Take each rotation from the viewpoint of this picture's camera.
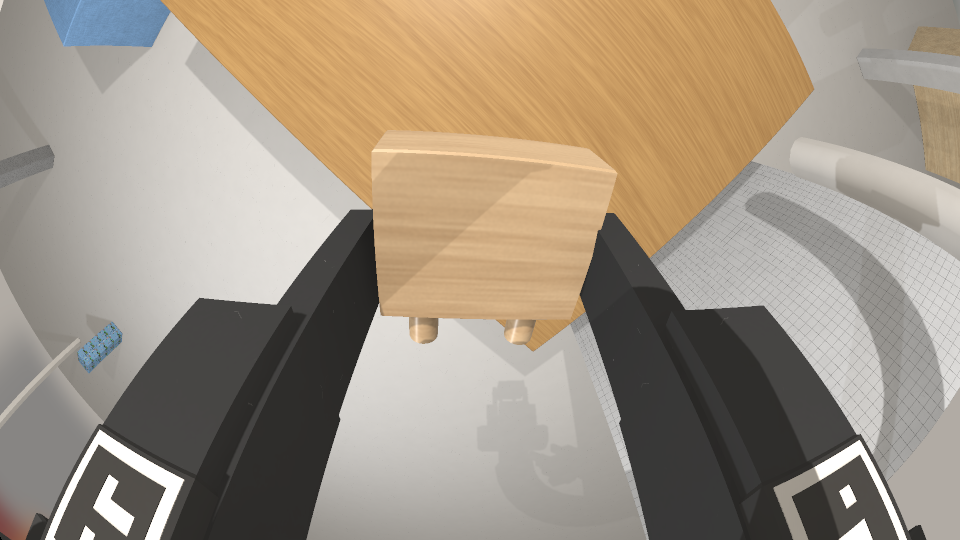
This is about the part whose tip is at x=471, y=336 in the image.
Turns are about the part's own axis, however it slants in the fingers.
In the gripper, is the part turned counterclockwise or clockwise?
counterclockwise
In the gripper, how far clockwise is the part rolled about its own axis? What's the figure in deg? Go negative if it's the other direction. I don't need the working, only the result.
-6
